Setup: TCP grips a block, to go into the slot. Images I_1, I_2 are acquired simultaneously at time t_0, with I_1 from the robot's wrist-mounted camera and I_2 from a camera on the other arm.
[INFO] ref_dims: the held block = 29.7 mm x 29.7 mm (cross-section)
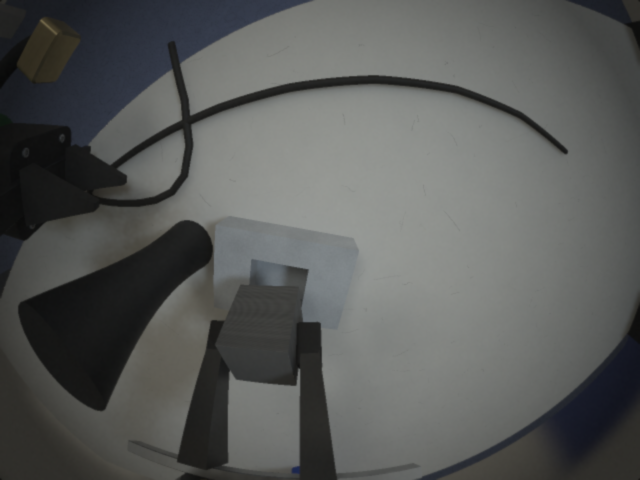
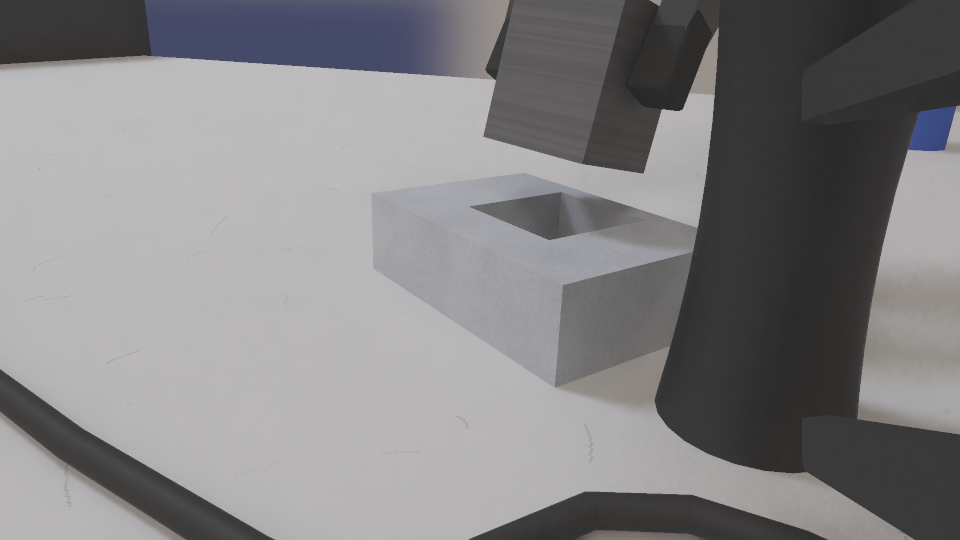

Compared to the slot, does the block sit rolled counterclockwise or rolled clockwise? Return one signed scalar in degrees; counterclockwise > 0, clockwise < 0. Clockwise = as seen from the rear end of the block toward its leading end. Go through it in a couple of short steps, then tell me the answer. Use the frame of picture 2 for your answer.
Across its leading end, its midline runs from (518, 143) to (614, 169)
Matched to the slot, that would run from (527, 144) to (606, 167)
So it's rolled about 13° counterclockwise
So: 13

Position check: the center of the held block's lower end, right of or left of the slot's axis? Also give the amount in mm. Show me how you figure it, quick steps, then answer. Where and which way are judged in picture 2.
Leading end at (564, 155), slot at (555, 213)
Gap along the axis ≈ 14.5 mm
Pushed straight in, it lands at (560, 211)
Its miss has a component of 4.3 px right
Scale that way ≈ 3.92 px/mm
Offset = 4.3 / 3.92 = 1.1 mm
So: right, 1.1 mm

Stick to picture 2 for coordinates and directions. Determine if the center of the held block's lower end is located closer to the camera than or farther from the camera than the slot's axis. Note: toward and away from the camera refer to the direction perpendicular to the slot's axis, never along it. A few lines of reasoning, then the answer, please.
Picture 2: leading end at (564, 155), slot at (555, 213)
Picture 1: leading end at (273, 306), slot at (276, 289)
Let g be the gap along the axis, d the offset away from picture 2's camera, and s the offset to the right in picture 2
s ≈ 1.1 mm
In picture 2 it looks 14.5 mm out along the axis: 0.96 g + 0.27 d = 14.5
In picture 1 it looks 1.1 mm across the axis (right is positive): 0.82 d - 0.57 s = 1.1
Solving: g = 14.5 mm, d = 2.1 mm
So: farther

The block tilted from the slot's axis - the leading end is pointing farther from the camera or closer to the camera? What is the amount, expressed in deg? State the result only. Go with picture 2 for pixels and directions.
closer, 8°

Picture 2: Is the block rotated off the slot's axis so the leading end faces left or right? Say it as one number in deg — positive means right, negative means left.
-10

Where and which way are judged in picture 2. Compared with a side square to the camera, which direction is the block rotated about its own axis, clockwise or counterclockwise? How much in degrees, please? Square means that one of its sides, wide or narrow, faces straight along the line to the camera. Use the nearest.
clockwise, 33°
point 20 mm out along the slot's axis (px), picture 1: (270, 308)
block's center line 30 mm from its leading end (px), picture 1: (261, 354)
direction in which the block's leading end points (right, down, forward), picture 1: [0.05, -0.51, 0.86]
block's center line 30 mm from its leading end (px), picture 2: (595, 32)
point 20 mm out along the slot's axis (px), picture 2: (561, 134)
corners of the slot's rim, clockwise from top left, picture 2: (468, 206), (561, 191), (646, 220), (549, 240)
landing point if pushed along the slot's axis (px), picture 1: (277, 292)

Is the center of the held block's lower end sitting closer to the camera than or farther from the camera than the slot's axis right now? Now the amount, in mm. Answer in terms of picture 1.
farther, 2.1 mm

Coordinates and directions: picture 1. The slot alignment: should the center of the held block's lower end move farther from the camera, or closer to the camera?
closer

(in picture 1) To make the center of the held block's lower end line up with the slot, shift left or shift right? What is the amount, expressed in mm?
left, 1.0 mm

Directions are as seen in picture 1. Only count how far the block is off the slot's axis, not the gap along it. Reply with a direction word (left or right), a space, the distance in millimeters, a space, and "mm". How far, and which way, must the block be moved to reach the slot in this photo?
left 1.0 mm
